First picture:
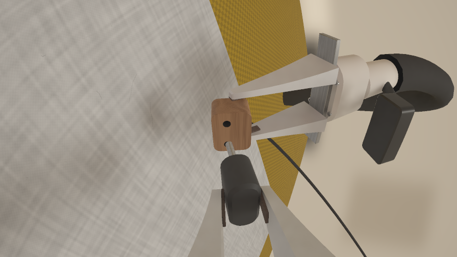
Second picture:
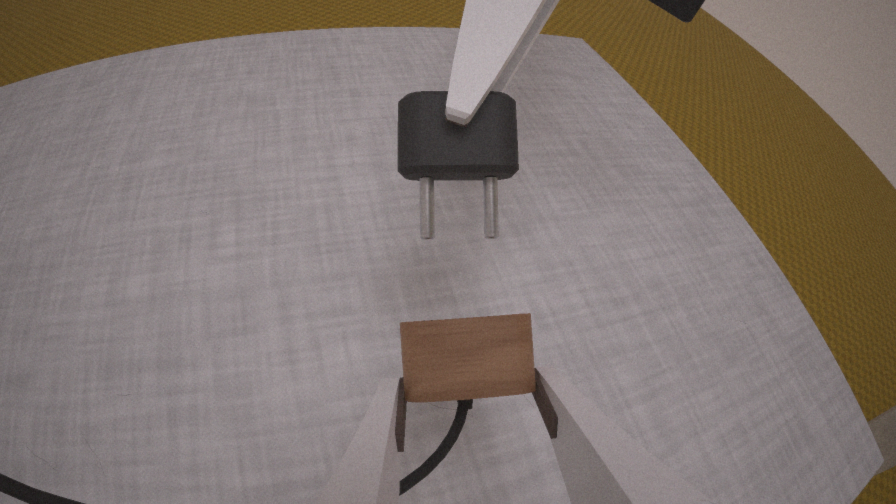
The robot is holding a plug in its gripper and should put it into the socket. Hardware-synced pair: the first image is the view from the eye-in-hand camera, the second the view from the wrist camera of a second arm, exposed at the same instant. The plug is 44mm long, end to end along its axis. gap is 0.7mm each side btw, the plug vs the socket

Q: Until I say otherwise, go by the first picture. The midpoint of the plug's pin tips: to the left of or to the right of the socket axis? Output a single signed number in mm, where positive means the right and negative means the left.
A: 0

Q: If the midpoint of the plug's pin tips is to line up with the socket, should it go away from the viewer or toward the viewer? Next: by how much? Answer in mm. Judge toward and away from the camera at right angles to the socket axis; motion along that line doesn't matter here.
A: 2 mm away

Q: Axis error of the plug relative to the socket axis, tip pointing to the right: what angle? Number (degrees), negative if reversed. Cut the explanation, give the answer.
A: -7.6

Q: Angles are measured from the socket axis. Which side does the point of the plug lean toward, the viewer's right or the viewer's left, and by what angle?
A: The viewer's left, 7.6°

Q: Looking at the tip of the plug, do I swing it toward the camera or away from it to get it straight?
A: Toward

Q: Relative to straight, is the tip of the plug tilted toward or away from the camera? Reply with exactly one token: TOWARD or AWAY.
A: AWAY

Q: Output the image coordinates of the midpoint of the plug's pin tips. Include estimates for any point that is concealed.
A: [229, 155]

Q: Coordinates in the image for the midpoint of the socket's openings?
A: [227, 134]

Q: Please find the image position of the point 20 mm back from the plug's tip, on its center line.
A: [235, 177]

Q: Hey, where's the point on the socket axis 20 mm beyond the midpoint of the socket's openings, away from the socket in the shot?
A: [228, 153]

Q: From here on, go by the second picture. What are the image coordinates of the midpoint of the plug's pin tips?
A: [459, 238]

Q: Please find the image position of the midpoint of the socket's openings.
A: [459, 318]

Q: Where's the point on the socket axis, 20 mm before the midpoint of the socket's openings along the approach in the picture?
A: [454, 250]

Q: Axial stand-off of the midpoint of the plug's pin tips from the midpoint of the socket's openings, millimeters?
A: 23 mm

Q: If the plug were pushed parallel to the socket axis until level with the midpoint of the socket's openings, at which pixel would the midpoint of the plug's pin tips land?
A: [465, 317]

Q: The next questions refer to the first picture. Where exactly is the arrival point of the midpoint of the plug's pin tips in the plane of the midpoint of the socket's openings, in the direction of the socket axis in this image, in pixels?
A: [227, 132]
